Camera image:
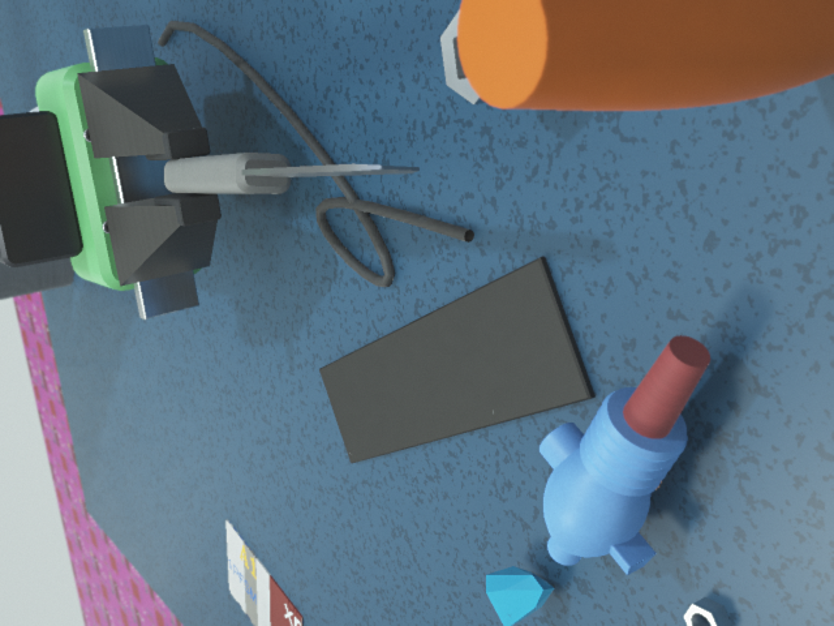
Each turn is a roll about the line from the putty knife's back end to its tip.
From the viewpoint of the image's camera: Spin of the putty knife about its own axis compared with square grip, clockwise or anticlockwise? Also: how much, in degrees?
clockwise, 11°
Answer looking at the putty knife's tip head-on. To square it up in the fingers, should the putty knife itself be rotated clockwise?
no
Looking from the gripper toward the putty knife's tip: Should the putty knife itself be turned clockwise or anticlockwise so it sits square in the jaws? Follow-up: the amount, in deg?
clockwise, 11°
